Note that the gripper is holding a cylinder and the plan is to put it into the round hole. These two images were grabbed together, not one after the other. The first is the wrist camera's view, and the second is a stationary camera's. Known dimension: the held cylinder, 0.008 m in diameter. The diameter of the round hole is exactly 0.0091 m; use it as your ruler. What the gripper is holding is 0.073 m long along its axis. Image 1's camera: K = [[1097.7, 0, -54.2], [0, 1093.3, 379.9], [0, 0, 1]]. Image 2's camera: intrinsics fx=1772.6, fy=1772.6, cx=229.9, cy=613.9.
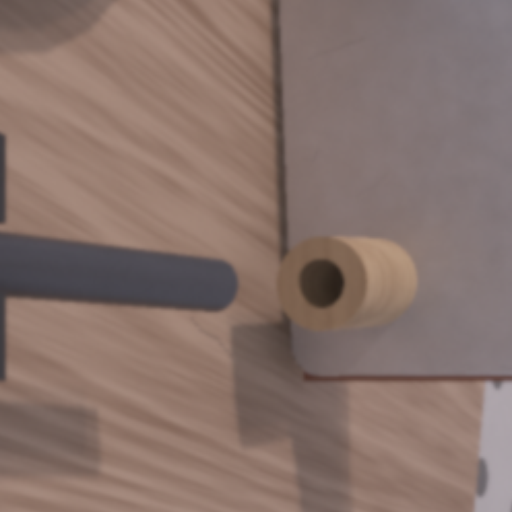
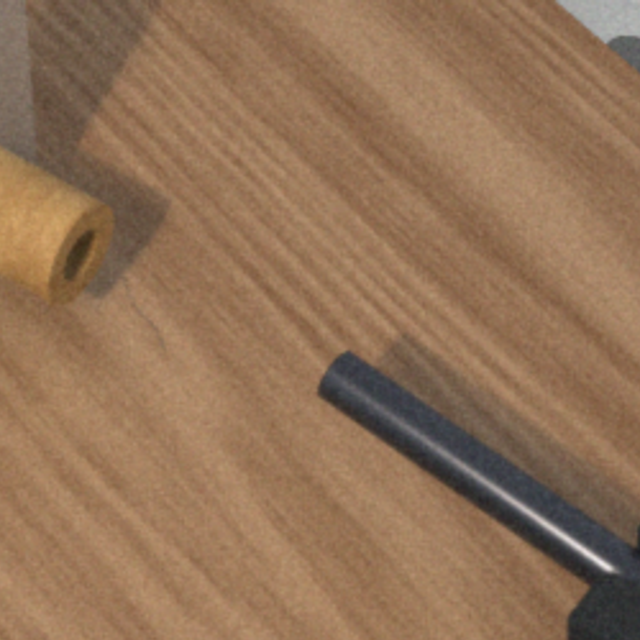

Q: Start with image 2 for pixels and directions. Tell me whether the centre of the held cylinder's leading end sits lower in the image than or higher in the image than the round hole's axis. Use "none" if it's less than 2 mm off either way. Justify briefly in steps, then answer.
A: Tip at (332, 372), round hole at (81, 255)
Gap along the axis ≈ 44.9 mm
Pushed straight in, it lands at (80, 231)
Its miss has a component of 20.8 px up in the image
Scale that way ≈ 6.64 px/mm
Offset = 20.8 / 6.64 = 3.1 mm
=> Higher
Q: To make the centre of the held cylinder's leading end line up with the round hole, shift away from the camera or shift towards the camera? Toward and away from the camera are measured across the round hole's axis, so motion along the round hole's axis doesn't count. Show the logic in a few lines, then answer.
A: Image 2: tip at (332, 372), round hole at (81, 255)
Image 1: tip at (216, 285), round hole at (320, 283)
Let g be the gap along the axis, d the offset away from image 2's camera, and s the offset downward in image 2
s ≈ -3.1 mm
In image 2 it looks 39.6 mm out along the axis: 0.92 g + 0.39 d = 39.6
In image 1 it looks 0.0 mm across the axis (down is positive): 0.59 d - 0.81 s = 0.0
Solving: g = 44.8 mm, d = -4.3 mm
=> Away
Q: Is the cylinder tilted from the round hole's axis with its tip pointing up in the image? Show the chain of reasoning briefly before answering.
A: Tip at (332, 372)
50 mm back along its center line: (618, 571)
If it were straight, that would be at (637, 543)
The difference has a component of 34.2 px down in the image
At about 7.27 px/mm, that's 34.2 / 7.27 = 4.7 mm
Its tail end leans asin(4.7 / 50) = 5° that way, so its tip points up in the image
=> Yes
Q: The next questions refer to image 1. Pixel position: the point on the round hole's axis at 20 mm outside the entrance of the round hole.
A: (265, 284)
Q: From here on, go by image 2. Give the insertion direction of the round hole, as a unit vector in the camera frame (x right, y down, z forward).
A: [-0.83, -0.50, 0.23]
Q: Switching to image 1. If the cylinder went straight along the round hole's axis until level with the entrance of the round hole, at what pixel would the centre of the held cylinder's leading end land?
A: (349, 282)
